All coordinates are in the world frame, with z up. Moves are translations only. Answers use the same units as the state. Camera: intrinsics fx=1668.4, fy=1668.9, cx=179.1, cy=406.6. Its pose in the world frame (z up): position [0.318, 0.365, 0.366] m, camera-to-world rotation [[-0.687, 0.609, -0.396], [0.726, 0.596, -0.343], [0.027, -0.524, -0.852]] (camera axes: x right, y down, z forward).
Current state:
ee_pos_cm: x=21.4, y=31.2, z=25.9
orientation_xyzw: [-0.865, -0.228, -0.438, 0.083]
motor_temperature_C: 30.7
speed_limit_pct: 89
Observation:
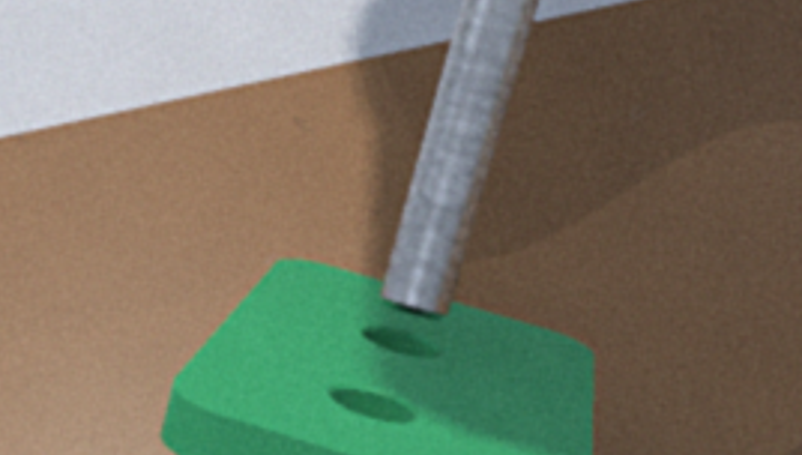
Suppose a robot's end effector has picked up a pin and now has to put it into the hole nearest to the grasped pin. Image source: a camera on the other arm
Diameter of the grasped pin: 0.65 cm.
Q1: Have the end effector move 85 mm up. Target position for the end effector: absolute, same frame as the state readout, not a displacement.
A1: x=21.4, y=31.2, z=34.4

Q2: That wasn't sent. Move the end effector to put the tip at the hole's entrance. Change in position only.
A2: x=0.2, y=0.1, z=-0.2
